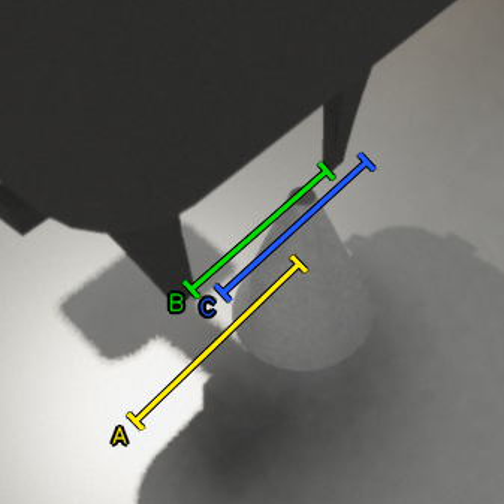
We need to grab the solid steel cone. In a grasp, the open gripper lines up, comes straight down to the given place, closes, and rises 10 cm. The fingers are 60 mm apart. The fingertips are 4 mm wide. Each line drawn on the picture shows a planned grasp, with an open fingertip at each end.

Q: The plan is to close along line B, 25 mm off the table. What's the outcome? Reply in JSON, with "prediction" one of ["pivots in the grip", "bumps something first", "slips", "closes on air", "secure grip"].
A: {"prediction": "closes on air"}
